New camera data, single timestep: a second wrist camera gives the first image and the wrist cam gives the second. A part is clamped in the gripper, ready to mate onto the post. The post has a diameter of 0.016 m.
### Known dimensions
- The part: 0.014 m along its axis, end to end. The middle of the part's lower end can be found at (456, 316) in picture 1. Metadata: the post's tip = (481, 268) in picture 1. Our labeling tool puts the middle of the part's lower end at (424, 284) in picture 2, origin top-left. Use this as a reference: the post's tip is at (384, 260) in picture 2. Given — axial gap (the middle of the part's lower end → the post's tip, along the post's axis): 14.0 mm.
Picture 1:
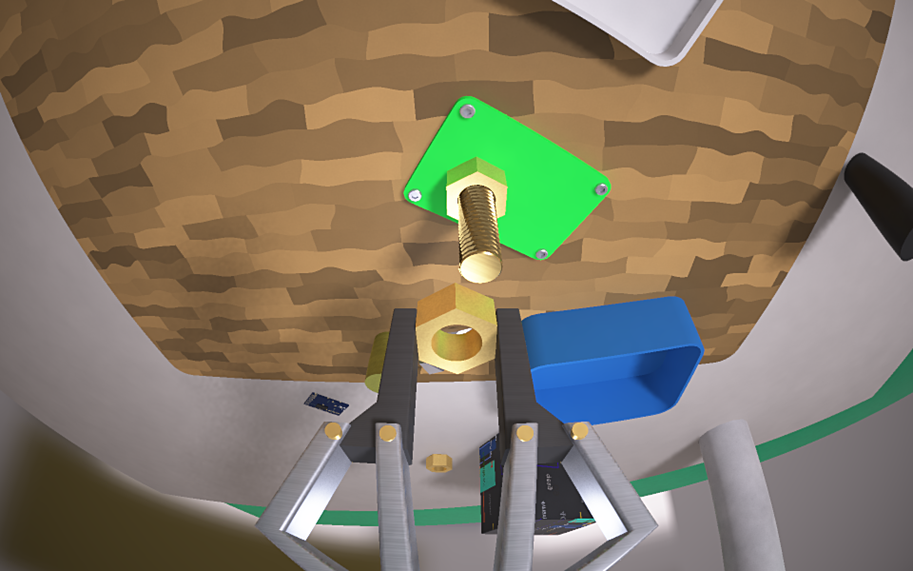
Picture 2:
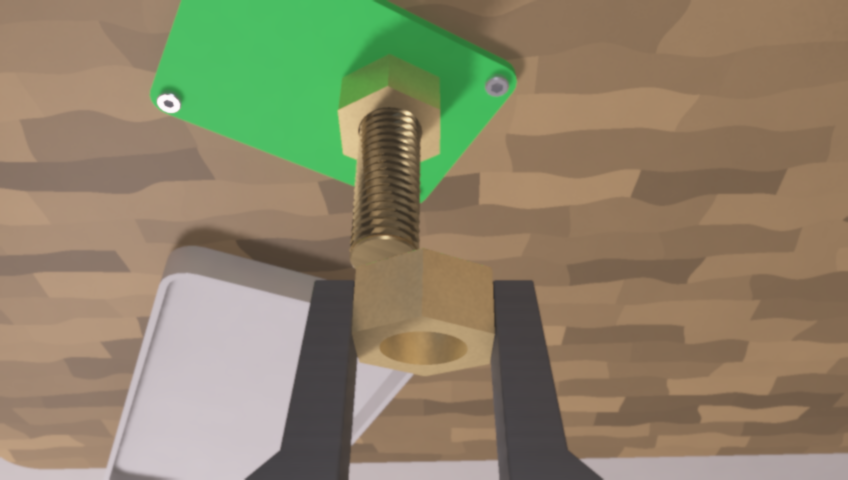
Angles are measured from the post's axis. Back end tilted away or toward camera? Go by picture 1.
toward
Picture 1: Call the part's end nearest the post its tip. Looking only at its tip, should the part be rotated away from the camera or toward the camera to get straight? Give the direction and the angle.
Toward the camera, 10°
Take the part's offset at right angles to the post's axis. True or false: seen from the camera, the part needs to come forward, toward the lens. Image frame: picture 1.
True
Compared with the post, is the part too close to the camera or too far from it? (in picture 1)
Too far
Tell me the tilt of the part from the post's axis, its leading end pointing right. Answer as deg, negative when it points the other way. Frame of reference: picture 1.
-1
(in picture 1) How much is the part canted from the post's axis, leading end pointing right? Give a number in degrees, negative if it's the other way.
-1
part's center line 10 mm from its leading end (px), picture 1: (456, 336)
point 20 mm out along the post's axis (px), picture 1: (483, 311)
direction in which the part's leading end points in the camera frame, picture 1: [-0.02, -0.59, 0.81]
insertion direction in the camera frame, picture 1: [0.00, -0.72, 0.69]
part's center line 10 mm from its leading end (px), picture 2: (423, 331)
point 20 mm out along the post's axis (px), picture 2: (380, 337)
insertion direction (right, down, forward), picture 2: [0.00, -0.76, 0.65]
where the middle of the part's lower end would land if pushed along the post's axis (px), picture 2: (424, 231)
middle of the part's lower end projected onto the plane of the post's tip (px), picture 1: (456, 287)
